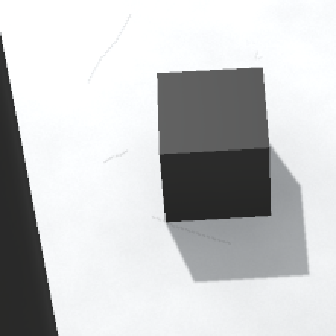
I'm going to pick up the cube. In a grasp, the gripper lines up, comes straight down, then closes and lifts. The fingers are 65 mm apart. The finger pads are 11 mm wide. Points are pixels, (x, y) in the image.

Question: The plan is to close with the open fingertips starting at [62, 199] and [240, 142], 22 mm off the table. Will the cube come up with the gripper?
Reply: No.
